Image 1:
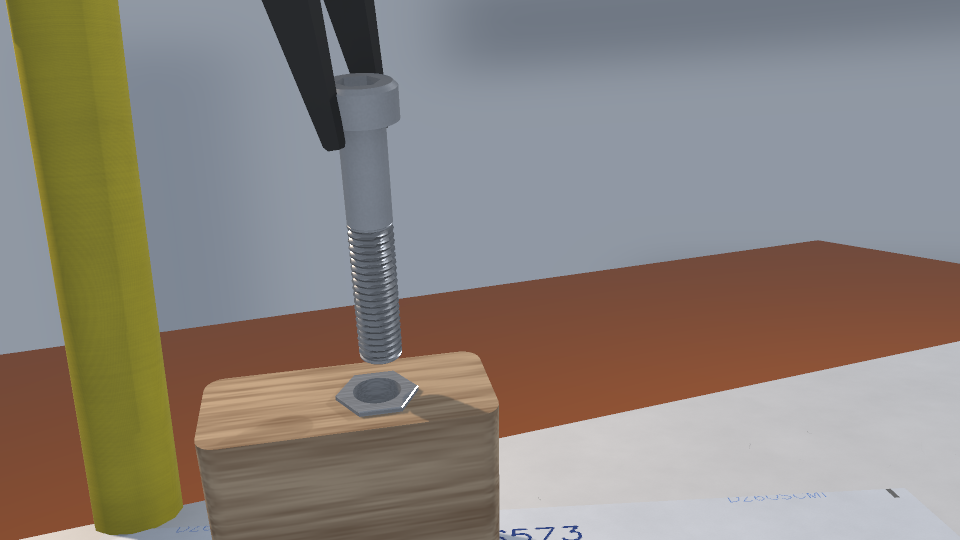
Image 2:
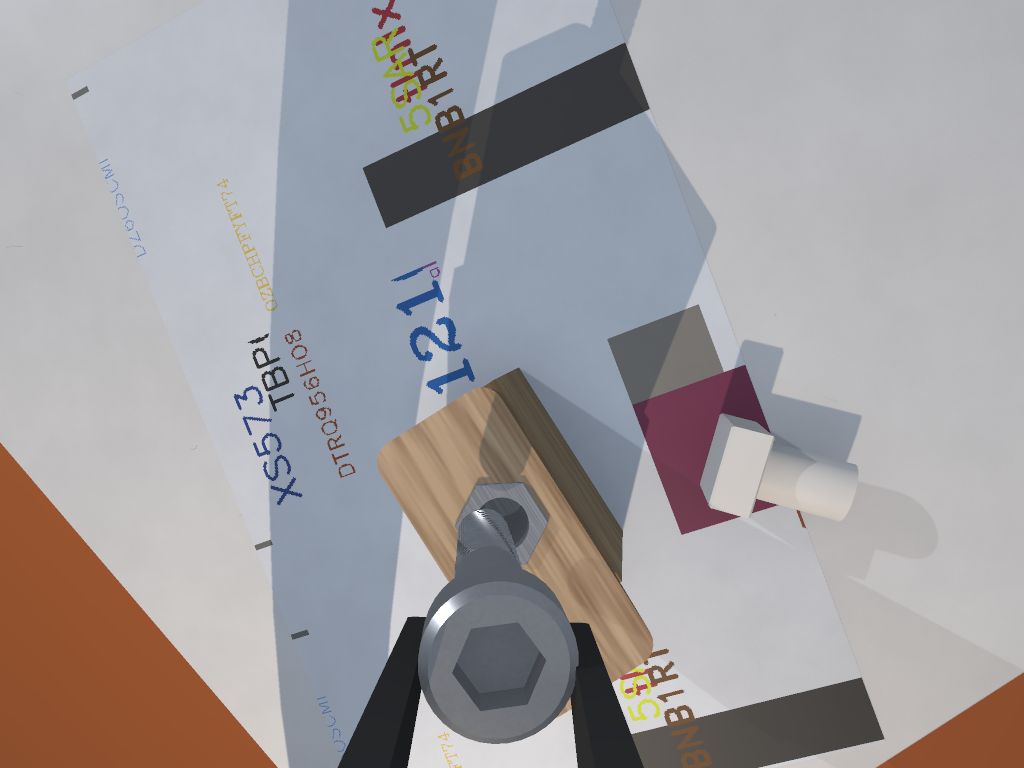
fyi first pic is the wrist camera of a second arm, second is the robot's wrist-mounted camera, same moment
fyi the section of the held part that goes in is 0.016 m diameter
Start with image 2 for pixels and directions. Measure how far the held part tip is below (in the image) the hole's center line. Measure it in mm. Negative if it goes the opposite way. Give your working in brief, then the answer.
Tip at (483, 534), hole at (501, 524)
Gap along the axis ≈ 12.3 mm
Pushed straight in, it lands at (484, 525)
Its miss has a component of 1.1 px down in the image
Scale that way ≈ 3.11 px/mm
Offset = 1.1 / 3.11 = 0.4 mm
Answer: 0.4

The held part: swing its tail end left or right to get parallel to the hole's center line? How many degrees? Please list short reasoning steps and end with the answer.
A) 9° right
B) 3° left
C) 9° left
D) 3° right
Tip at (483, 534)
50 mm back along its center line: (488, 578)
If it were straight, that would be at (476, 582)
The difference has a component of 12.6 px right
At about 4.41 px/mm, that's 12.6 / 4.41 = 2.9 mm
Its tail end leans asin(2.9 / 50) = 3° that way, so its tip points left
Answer: B

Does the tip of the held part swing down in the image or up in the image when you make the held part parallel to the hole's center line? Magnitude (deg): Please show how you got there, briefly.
Tip at (483, 534)
50 mm back along its center line: (488, 578)
If it were straight, that would be at (476, 582)
The difference has a component of 3.7 px up in the image
At about 4.42 px/mm, that's 3.7 / 4.42 = 0.8 mm
Its tail end leans asin(0.8 / 50) = 1° that way, so its tip points down in the image
Answer: Up, 1°
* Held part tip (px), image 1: (381, 353)
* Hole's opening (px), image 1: (377, 390)
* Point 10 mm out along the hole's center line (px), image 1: (375, 366)
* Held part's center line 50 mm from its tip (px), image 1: (370, 227)
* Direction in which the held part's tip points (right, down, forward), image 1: [0.02, 0.89, 0.45]
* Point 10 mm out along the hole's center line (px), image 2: (501, 531)
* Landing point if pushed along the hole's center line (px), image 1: (383, 382)

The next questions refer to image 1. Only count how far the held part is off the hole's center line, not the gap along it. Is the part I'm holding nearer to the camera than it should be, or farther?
It's farther than it should be.

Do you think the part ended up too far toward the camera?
No
